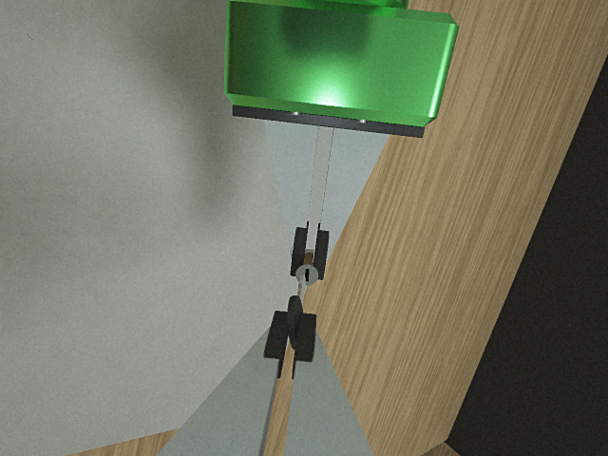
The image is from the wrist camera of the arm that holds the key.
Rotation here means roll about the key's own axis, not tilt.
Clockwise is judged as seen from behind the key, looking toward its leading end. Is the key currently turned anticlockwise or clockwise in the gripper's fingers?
anticlockwise
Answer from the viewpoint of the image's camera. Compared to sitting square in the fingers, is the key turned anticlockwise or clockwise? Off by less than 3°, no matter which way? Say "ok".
anticlockwise
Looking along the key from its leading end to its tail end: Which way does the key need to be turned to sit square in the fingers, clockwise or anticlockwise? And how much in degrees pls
anticlockwise, 12°
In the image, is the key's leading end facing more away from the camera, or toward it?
away
